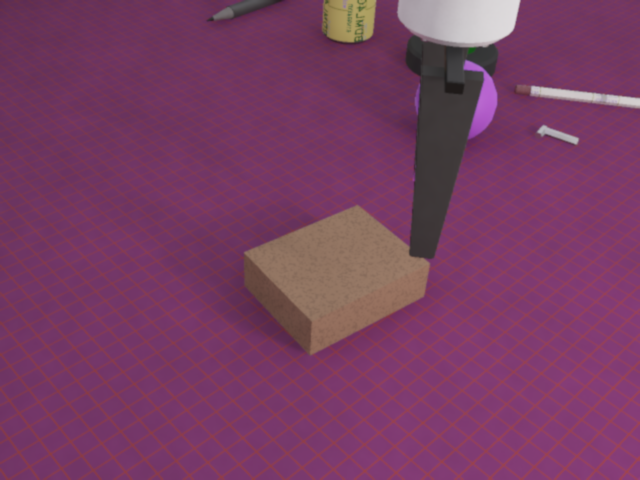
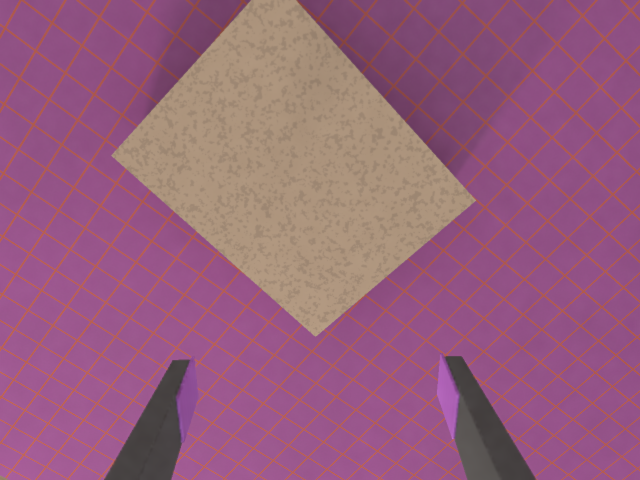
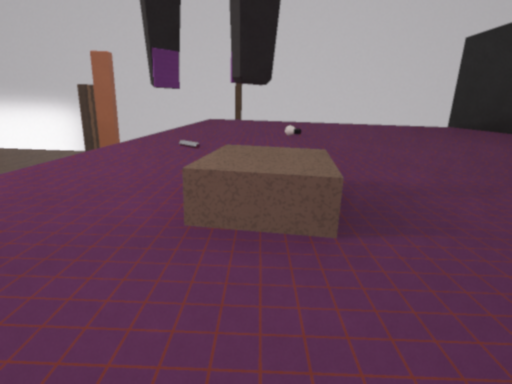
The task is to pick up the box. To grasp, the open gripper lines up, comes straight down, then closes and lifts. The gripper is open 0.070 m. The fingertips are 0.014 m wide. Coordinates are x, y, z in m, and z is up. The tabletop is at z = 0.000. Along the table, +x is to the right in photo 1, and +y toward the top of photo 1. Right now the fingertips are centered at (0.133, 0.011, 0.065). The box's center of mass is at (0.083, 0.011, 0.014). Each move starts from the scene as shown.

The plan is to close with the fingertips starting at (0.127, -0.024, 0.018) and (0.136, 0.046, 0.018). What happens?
It slips out as the fingers close.

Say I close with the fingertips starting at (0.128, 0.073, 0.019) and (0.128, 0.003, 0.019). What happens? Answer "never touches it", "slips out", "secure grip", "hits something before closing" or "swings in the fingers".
hits something before closing

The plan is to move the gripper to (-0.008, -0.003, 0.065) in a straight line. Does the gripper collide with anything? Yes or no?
No

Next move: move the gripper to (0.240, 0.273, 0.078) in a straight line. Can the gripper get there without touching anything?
Yes
